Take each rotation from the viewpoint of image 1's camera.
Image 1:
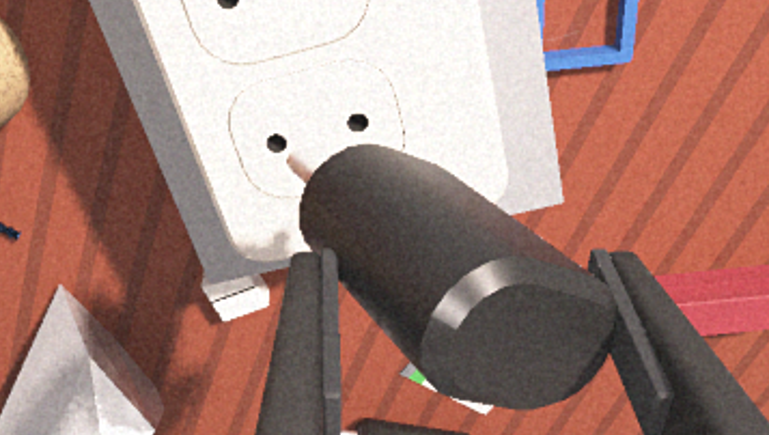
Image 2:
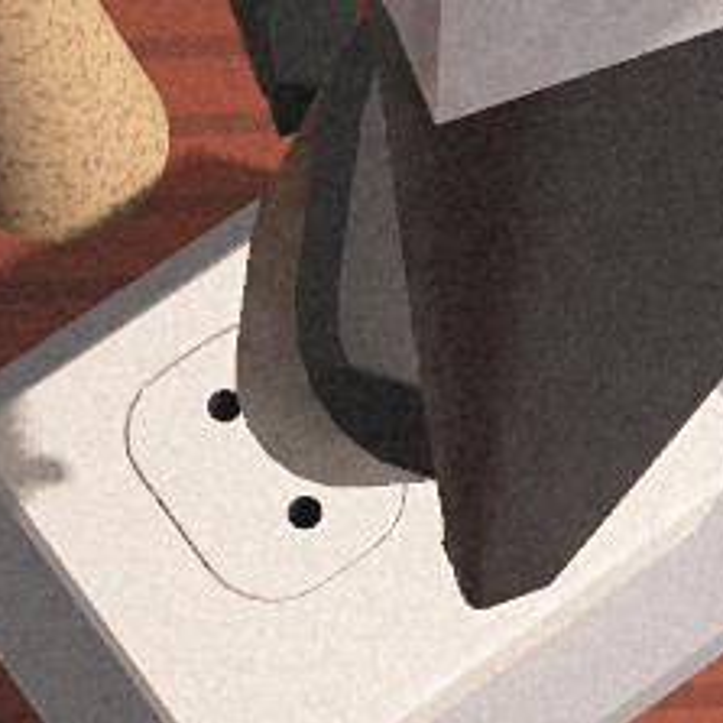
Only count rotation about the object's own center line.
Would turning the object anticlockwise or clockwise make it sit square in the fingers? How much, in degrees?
anticlockwise, 26 degrees
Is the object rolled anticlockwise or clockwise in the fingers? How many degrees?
clockwise, 26 degrees
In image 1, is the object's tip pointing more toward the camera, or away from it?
away
